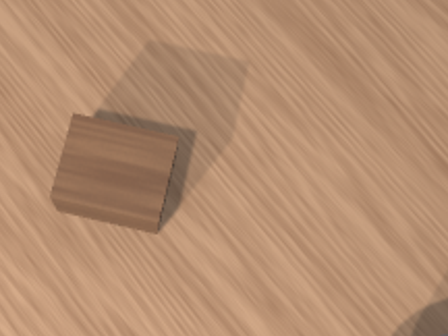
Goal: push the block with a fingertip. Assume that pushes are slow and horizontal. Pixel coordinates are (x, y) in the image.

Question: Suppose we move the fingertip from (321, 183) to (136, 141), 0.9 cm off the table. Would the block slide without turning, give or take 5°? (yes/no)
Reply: no
